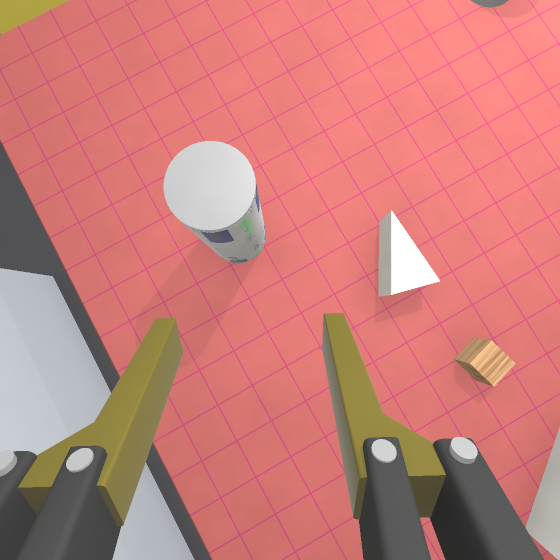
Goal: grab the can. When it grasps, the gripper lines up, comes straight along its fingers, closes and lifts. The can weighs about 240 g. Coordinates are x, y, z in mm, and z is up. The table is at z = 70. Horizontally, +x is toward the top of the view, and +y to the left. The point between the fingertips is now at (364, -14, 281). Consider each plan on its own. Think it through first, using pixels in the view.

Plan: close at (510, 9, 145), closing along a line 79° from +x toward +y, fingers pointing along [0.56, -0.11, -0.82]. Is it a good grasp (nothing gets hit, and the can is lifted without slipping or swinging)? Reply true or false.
Open fingertips: (207, 124) and (267, 135)
Their height above the table: 75 mm
Way in: a finger hits the can at (250, 165).
Answer: false

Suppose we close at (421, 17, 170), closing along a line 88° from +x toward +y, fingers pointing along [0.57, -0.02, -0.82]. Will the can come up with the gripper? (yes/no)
Open fingertips: (184, 236) and (254, 238)
Their height above the table: 100 mm
Way in: clear.
The fingers overlap it by 17 mm from their tips.
They meet a corner or a slope.
That's too steep for friction to hold.
Answer: no
